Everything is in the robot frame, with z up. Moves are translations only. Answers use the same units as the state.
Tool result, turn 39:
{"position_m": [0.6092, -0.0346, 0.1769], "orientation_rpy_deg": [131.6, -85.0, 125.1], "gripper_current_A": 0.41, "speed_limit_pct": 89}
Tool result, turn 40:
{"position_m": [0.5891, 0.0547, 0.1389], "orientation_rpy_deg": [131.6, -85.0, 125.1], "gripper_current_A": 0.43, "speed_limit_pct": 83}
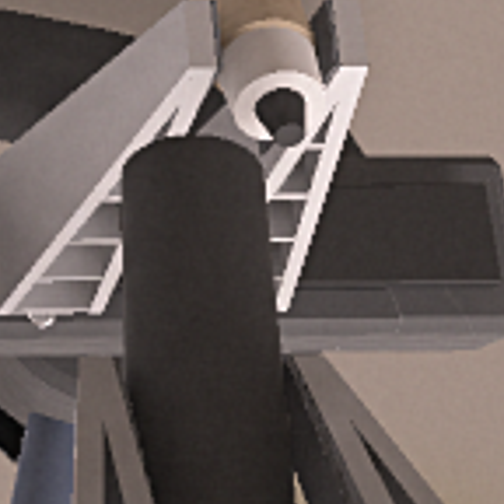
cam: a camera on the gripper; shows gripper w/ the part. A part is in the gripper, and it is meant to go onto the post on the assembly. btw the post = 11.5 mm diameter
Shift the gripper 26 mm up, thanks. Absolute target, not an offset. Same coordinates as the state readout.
[0.5891, 0.0547, 0.1649]
